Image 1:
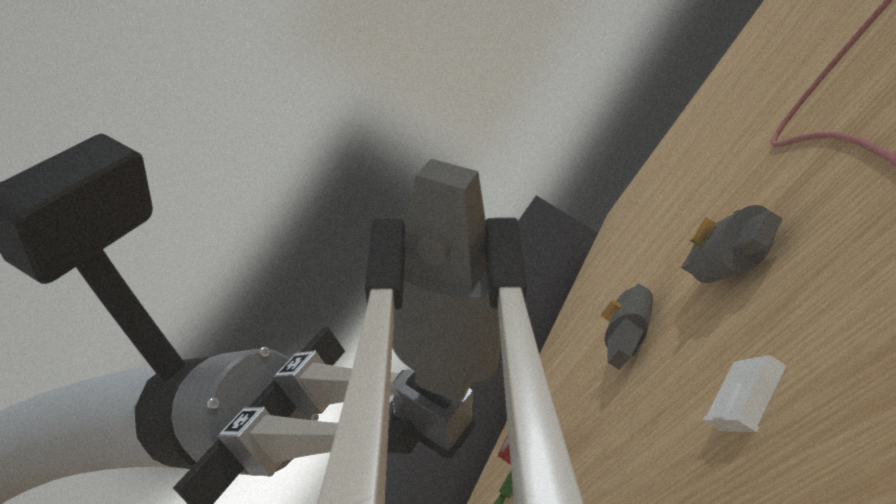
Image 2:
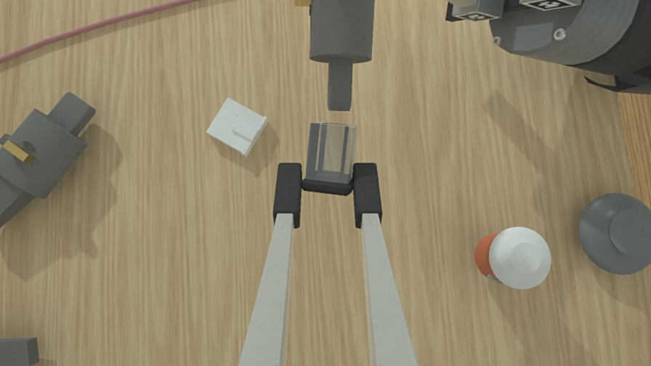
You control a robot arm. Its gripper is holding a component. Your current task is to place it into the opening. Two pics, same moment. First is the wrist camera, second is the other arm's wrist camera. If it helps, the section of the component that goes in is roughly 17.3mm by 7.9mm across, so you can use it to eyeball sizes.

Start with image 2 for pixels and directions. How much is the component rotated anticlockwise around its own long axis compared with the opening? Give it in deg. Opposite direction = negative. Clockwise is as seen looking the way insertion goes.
11
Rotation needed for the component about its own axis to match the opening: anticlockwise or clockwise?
clockwise
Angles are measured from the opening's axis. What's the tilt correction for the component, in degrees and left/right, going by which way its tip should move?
4° left
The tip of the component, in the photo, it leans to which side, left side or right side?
right
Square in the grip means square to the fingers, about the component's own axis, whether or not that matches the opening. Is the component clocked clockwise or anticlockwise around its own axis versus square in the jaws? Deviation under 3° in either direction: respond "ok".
clockwise
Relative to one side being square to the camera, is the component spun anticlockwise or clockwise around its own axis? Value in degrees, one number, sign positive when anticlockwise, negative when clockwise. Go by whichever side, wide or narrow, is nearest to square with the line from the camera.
5
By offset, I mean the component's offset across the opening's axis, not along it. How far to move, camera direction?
4.8 mm toward the camera.
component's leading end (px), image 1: (443, 386)
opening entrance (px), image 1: (431, 387)
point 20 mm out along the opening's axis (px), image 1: (430, 353)
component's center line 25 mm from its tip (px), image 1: (444, 337)
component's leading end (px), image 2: (338, 110)
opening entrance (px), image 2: (336, 123)
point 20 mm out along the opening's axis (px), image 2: (341, 68)
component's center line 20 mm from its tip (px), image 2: (340, 55)
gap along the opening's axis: 4.9 mm
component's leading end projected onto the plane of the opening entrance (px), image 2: (337, 123)
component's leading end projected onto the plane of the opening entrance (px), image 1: (443, 394)
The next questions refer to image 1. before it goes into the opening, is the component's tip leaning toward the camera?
yes
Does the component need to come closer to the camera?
No.
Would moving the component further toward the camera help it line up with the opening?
No
